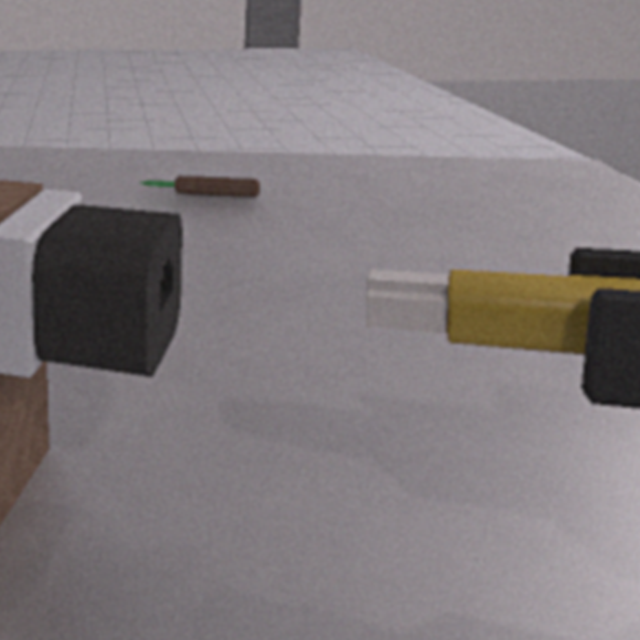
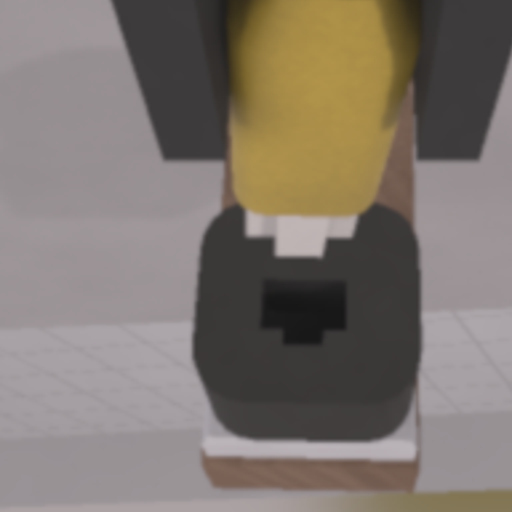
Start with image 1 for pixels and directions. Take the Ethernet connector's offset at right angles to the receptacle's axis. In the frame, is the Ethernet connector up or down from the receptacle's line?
It's up from the line in the frame.
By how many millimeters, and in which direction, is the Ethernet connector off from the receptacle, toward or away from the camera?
2 mm toward the camera
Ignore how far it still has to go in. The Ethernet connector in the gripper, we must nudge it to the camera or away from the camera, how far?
Away from the camera, 2 mm.
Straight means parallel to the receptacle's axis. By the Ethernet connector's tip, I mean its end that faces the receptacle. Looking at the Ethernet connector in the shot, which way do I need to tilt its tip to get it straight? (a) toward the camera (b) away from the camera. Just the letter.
a
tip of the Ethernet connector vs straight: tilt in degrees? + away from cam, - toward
+6°
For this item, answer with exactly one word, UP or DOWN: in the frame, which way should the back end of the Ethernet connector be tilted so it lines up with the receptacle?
DOWN
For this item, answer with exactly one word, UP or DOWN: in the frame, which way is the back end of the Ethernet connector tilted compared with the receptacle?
UP
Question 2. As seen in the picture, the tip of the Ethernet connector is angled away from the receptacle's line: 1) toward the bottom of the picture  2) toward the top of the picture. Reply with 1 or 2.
1
